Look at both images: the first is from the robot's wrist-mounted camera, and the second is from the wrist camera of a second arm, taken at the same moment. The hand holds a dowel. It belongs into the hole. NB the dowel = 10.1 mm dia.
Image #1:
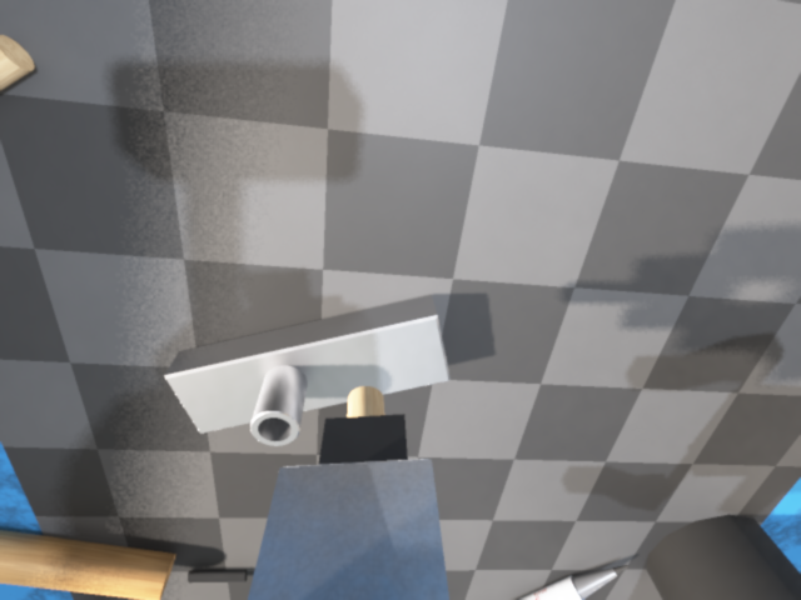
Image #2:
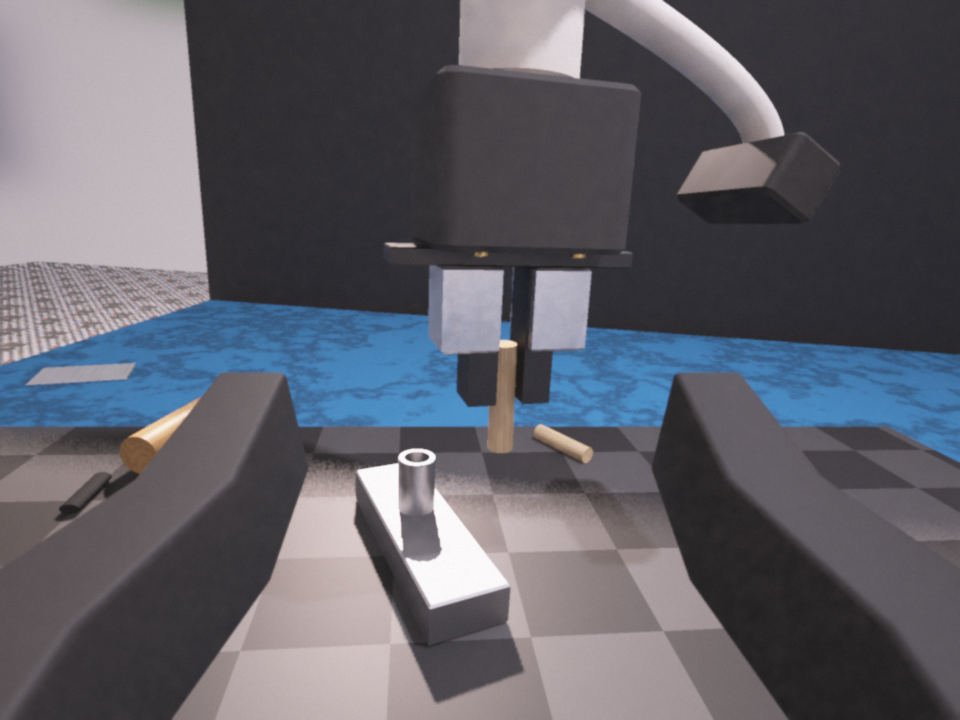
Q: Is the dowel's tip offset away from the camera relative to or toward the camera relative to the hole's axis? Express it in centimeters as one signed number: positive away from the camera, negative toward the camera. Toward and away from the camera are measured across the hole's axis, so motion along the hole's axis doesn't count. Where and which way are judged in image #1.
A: -3.5
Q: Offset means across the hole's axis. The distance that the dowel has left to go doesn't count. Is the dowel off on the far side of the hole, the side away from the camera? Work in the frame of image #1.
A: No
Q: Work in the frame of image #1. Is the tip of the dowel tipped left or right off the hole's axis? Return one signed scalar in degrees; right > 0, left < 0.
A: 0
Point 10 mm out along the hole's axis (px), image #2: (417, 436)
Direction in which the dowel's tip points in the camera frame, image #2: [-0.02, 0.96, 0.29]
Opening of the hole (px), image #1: (274, 429)
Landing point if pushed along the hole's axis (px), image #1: (365, 359)
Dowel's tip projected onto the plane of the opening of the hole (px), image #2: (497, 488)
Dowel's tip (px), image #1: (366, 399)
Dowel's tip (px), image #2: (500, 447)
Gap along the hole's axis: 1.9 cm
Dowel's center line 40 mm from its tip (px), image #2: (503, 352)
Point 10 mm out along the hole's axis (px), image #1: (269, 452)
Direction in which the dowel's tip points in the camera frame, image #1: [-0.07, -0.51, 0.86]
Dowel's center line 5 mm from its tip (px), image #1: (366, 412)
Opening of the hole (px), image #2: (417, 457)
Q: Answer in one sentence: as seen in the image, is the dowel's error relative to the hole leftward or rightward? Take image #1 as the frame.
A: Its error is rightward.
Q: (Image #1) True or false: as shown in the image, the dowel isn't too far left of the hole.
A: True
